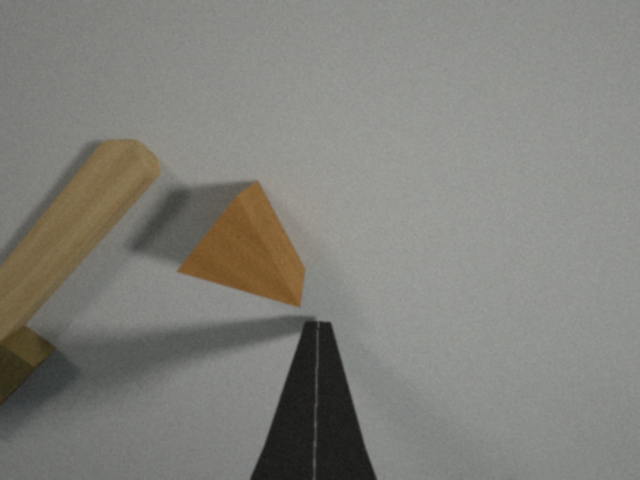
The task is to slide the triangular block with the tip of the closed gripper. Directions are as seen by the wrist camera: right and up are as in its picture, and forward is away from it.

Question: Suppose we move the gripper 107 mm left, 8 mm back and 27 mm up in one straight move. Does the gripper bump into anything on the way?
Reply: Yes.
